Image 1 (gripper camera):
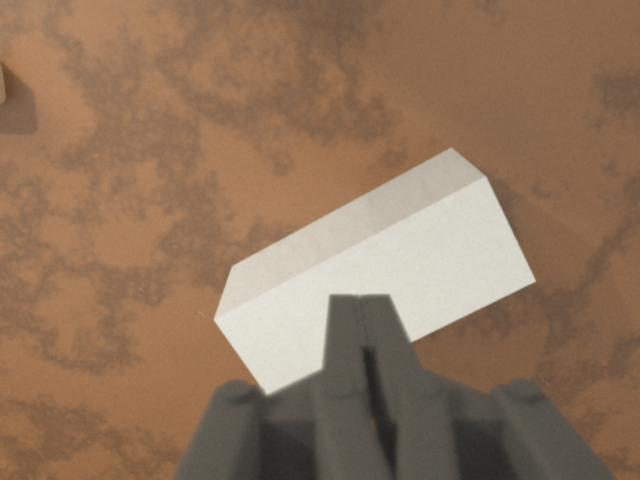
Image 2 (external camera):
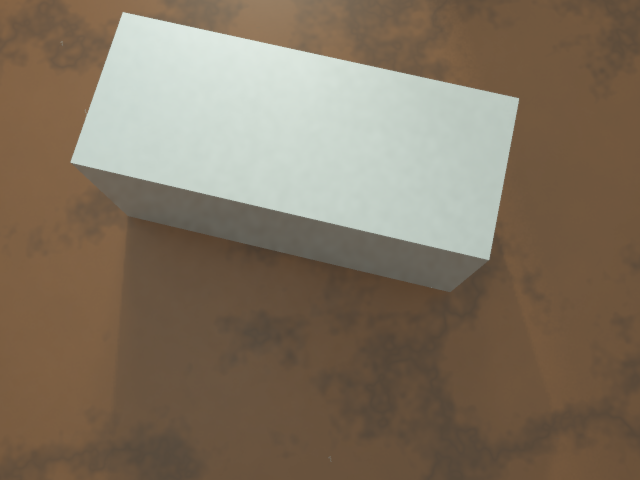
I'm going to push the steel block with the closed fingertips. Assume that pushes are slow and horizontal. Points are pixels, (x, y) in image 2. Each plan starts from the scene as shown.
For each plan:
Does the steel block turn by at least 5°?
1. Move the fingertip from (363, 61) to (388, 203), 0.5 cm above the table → Yes.
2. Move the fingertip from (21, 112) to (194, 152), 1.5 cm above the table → No.
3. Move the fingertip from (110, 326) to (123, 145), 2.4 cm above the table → Yes.
